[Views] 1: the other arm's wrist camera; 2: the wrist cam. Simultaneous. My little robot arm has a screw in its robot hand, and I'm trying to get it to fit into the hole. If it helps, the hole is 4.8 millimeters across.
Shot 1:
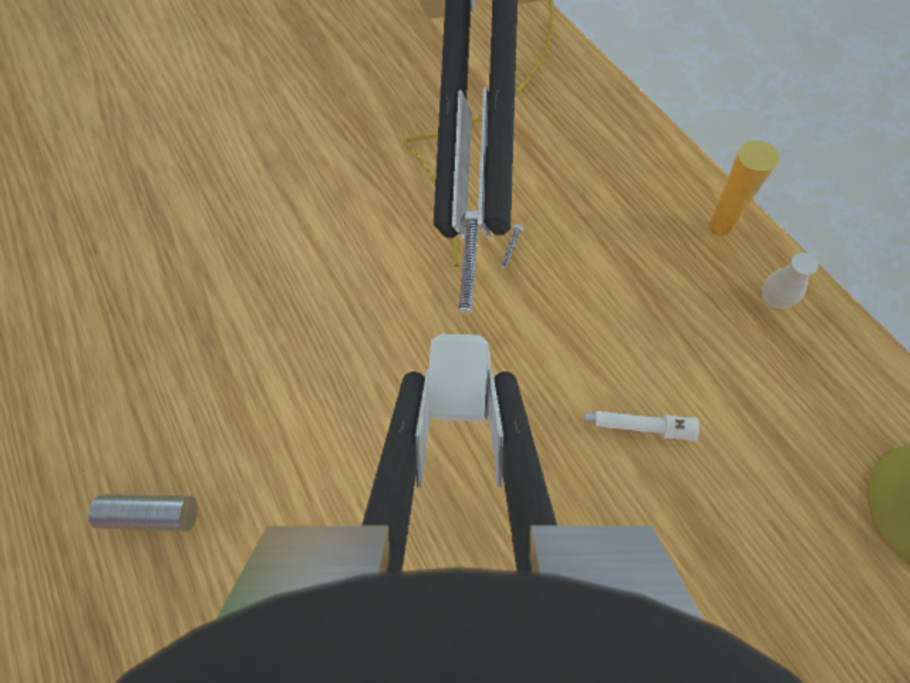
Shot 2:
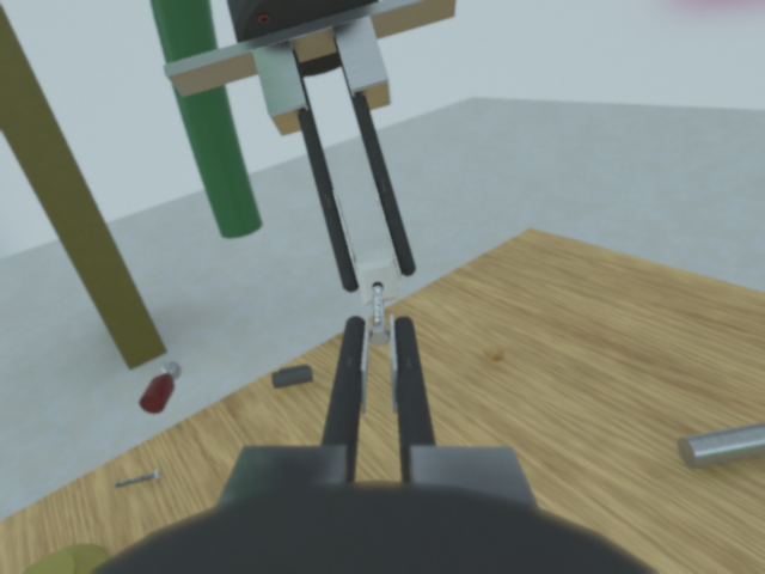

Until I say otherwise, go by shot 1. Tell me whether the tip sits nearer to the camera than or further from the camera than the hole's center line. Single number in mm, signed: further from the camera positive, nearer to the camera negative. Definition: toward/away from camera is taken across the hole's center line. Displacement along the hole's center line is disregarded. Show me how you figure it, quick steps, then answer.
Shot 1: tip at [465, 312], hole at [464, 340]
Shot 2: tip at [377, 290], hole at [377, 287]
Let g be the gap along the axis, d the offset away from shot 1's camera, and s the offset to the right in shot 1
s ≈ -0.2 mm
In shot 1 it looks 7.9 mm out along the axis: 0.98 g - 0.22 d = 7.9
In shot 2 it looks 1.1 mm out along the axis: 0.32 g + 0.91 d + 0.26 s = 1.1
Solving: g = 7.7 mm, d = -1.5 mm
Answer: -1.5
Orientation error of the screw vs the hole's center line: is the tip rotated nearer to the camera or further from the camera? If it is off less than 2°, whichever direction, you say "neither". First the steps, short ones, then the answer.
Tip at [465, 312]
30 mm back along its center line: [472, 220]
If it were straight, that would be at [470, 211]
The difference has a component of 7.8 px further from the camera
At about 1.45 px/mm, that's 7.8 / 1.45 = 5.4 mm
Its tail end leans asin(5.4 / 30) = 10° that way, so its tip points nearer to the camera
Answer: nearer
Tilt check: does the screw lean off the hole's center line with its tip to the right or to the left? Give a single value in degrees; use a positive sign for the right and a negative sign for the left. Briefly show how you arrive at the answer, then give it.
Tip at [465, 312]
30 mm back along its center line: [472, 220]
If it were straight, that would be at [470, 211]
The difference has a component of 2.7 px to the right
At about 3.44 px/mm, that's 2.7 / 3.44 = 0.8 mm
Its tail end leans asin(0.8 / 30) = 2° that way, so its tip points to the left
Answer: -2
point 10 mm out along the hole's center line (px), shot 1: [466, 305]
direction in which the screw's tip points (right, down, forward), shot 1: [-0.08, 0.92, -0.40]
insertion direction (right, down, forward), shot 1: [-0.05, 0.97, -0.22]
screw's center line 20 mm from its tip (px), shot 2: [378, 319]
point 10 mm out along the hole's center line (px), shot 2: [377, 295]
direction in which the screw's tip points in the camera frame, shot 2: [-0.04, -0.47, 0.88]
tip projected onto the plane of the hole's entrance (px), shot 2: [377, 283]
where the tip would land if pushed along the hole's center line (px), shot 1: [463, 339]
